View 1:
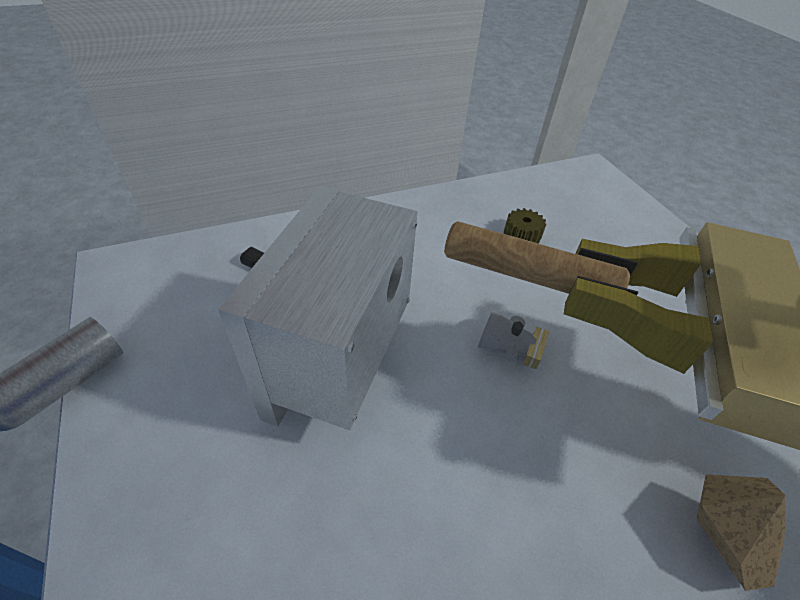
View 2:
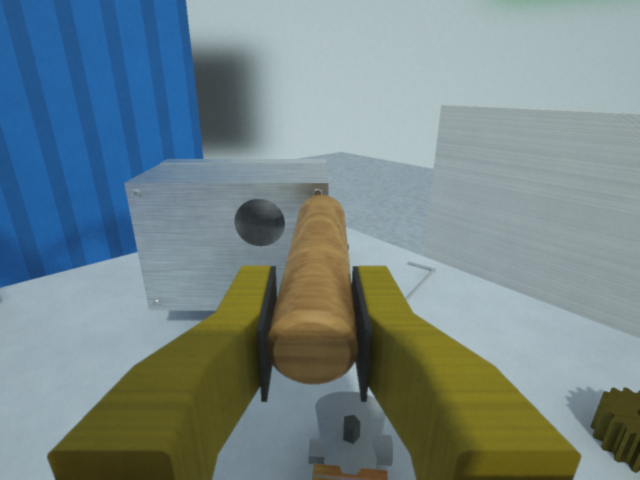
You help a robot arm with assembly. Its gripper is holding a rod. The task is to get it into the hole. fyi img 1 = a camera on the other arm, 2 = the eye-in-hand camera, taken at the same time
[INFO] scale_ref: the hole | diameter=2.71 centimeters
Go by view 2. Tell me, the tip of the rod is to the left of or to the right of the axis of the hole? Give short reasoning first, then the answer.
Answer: Tip at (321, 215), hole at (259, 223)
Gap along the axis ≈ 21.3 mm
Pushed straight in, it lands at (320, 202)
Its miss has a component of 56.4 px to the right
Scale that way ≈ 1.9 px/mm
Offset = 56.4 / 1.9 = 29.7 mm
Answer: right

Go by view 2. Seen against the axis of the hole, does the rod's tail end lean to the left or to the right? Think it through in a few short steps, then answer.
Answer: Tip at (321, 215)
50 mm back along its center line: (318, 263)
If it were straight, that would be at (324, 263)
The difference has a component of 5.9 px to the left
At about 2.86 px/mm, that's 5.9 / 2.86 = 2.1 mm
Its tail end leans asin(2.1 / 50) = 2° that way, so its tip points to the right
Answer: left

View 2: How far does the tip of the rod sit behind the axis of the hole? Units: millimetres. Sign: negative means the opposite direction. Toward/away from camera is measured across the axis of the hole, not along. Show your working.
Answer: View 2: tip at (321, 215), hole at (259, 223)
View 1: tip at (449, 238), hole at (395, 279)
Let g be the gap along the axis, d the offset away from view 2's camera, and s the offset to the right in view 2
s ≈ 29.7 mm
In view 2 it looks -13.6 mm out along the axis: 0.37 g + 0.91 d - 0.18 s = -13.6
In view 1 it looks 23.7 mm out along the axis: 0.98 g + 0.12 d + 0.17 s = 23.7
Solving: g = 21.2 mm, d = -17.7 mm
Answer: -17.7
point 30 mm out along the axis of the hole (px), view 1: (446, 294)
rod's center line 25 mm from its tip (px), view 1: (491, 250)
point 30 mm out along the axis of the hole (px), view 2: (251, 245)
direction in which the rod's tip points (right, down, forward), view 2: [0.04, -0.38, 0.92]
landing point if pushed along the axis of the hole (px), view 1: (414, 229)

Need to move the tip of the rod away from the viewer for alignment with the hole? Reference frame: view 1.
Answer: no
